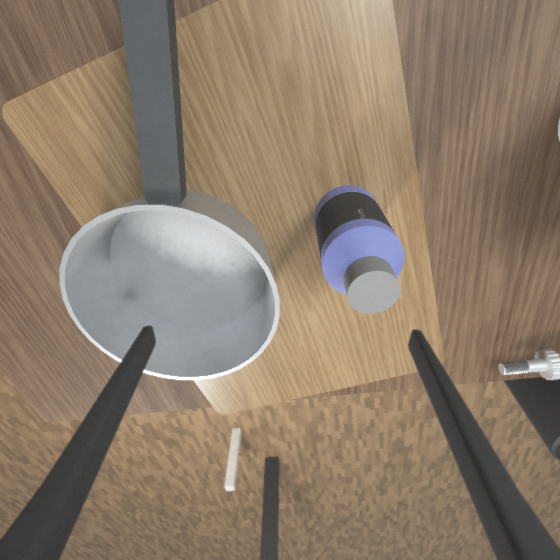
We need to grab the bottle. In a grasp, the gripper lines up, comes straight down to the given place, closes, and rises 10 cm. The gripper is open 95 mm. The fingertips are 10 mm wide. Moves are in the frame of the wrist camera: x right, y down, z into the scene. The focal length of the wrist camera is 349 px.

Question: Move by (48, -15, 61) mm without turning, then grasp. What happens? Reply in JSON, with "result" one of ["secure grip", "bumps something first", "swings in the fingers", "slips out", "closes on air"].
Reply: {"result": "secure grip"}

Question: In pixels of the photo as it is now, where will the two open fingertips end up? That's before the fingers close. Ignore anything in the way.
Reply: (282, 289) and (456, 291)
